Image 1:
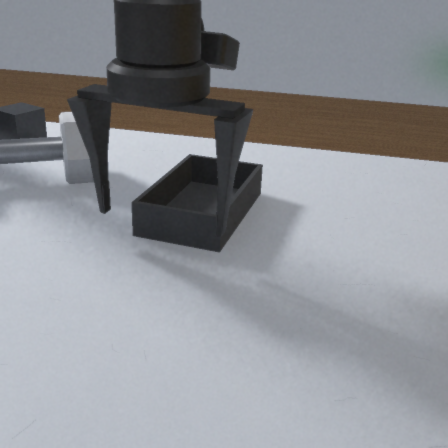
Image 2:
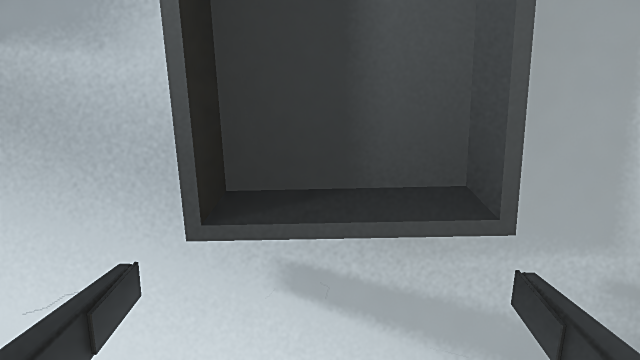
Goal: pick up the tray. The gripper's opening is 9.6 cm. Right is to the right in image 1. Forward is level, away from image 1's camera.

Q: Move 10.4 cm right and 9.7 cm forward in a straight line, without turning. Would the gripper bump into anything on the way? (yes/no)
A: yes
